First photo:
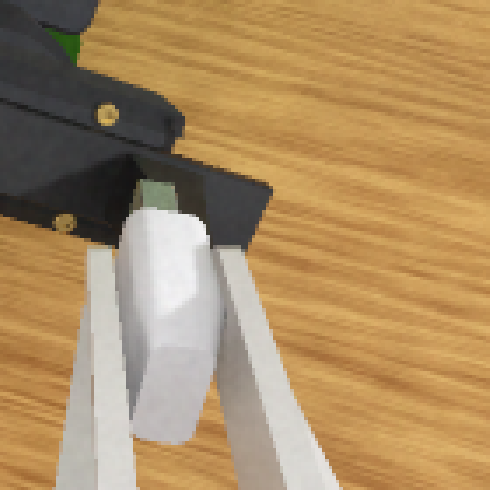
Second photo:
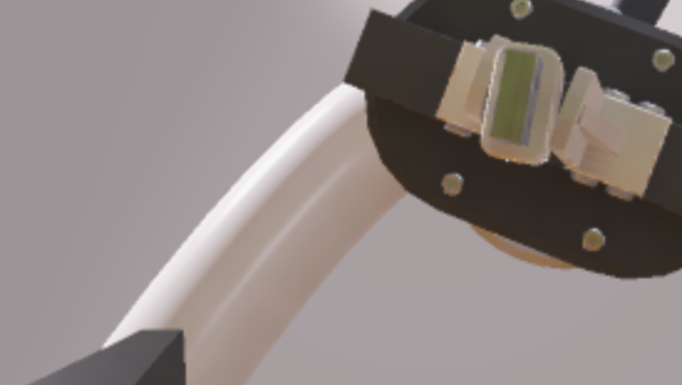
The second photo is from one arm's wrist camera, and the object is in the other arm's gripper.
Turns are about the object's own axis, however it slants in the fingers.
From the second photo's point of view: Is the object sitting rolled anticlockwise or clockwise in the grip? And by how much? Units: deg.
11 degrees anticlockwise

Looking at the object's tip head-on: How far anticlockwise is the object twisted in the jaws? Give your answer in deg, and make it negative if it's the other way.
11

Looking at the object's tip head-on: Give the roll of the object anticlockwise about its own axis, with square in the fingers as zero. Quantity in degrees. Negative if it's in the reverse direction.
11

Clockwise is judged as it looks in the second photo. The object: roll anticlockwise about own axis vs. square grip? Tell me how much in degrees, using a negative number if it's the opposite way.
11

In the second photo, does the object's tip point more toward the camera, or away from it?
Toward
